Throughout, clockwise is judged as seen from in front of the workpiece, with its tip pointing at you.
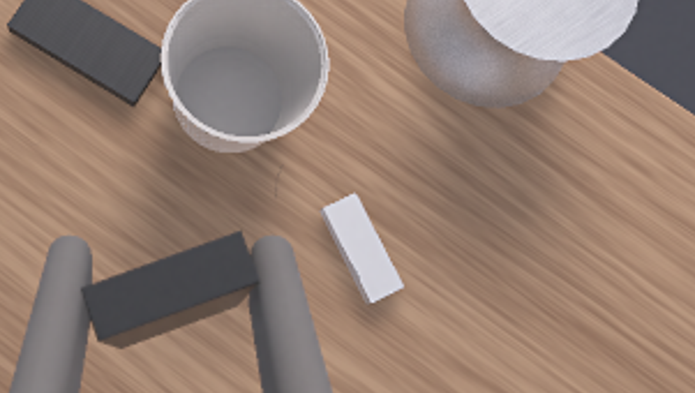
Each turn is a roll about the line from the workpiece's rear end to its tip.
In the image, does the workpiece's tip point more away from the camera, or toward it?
away
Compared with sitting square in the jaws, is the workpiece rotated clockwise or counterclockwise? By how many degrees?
20° clockwise
